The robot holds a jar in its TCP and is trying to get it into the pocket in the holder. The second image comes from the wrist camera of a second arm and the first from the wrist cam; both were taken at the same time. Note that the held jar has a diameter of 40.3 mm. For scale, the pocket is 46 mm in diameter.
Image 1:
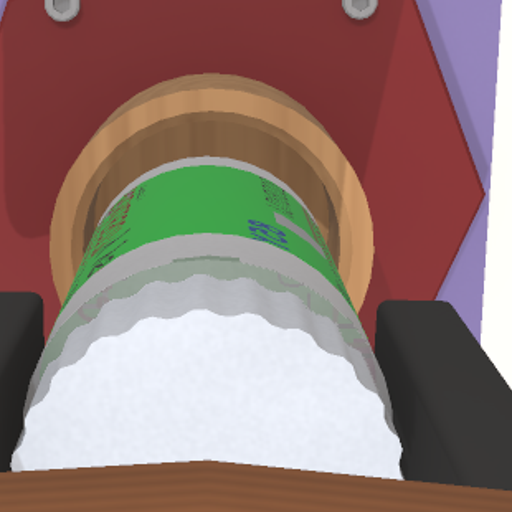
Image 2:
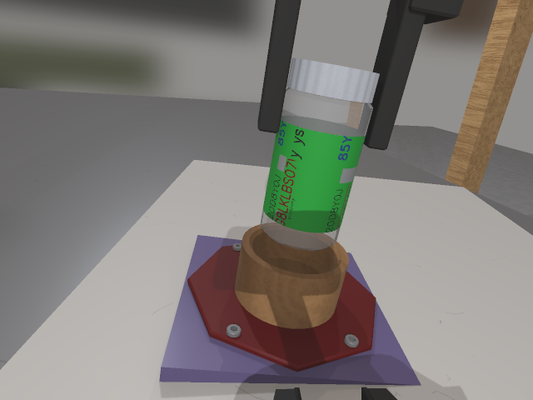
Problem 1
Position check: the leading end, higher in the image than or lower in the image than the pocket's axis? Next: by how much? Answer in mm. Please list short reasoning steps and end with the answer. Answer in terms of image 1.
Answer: Leading end at [207, 272], pocket at [211, 252]
Gap along the axis ≈ 9.5 mm
Pushed straight in, it lands at [207, 258]
Its miss has a component of 6.2 px down in the image
Scale that way ≈ 5.47 px/mm
Offset = 6.2 / 5.47 = 1.1 mm
So: 1.1 mm lower
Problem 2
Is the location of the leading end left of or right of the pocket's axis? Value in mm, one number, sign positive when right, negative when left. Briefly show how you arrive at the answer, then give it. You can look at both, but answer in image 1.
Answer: Leading end at [207, 272], pocket at [211, 252]
Gap along the axis ≈ 9.5 mm
Pushed straight in, it lands at [207, 258]
Its miss has a component of 3.8 px left
Scale that way ≈ 5.65 px/mm
Offset = 3.8 / 5.65 = 0.7 mm
So: -0.7
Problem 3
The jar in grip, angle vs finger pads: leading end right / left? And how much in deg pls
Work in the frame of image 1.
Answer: 1° left
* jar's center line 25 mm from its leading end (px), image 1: [207, 318]
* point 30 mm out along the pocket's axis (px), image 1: [211, 301]
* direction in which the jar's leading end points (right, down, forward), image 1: [-0.01, -0.27, 0.96]
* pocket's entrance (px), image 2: [295, 246]
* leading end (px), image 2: [298, 231]
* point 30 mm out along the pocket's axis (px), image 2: [306, 195]
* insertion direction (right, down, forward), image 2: [-0.17, 0.92, 0.36]
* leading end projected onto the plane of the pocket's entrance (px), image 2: [294, 247]
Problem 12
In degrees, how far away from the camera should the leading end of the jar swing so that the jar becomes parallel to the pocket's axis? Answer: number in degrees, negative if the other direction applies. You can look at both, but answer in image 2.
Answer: 0
